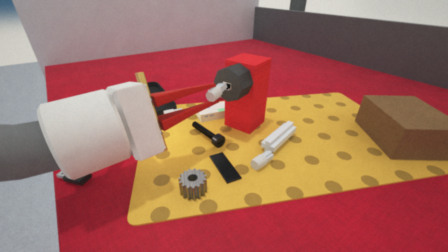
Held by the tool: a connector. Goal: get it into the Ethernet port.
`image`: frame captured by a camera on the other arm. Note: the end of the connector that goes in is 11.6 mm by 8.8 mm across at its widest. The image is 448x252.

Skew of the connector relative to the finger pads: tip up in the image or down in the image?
Up
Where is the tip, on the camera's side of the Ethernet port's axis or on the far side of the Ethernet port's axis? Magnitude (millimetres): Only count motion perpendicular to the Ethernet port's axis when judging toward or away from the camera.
1.2 mm to the camera's side
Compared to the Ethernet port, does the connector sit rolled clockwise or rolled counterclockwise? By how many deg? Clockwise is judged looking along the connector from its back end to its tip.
Hard to tell from this view: somewhere between 4 deg clockwise and 32 deg counterclockwise. I'd look again from closer, or from another side.
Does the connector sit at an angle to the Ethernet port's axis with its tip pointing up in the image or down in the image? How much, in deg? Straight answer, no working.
11 deg up
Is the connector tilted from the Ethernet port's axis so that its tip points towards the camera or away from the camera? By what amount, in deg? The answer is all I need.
1 deg away
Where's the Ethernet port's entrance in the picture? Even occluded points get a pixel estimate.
(226, 85)
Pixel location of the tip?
(223, 85)
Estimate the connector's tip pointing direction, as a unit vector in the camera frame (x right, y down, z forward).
[0.47, -0.58, 0.67]
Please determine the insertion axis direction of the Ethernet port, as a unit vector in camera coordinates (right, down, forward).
[0.58, -0.42, 0.70]
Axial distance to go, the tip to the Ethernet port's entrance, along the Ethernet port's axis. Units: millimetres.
8.1 mm
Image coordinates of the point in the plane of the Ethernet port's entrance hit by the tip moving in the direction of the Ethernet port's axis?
(226, 83)
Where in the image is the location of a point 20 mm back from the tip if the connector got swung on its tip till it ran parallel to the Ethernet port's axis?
(213, 89)
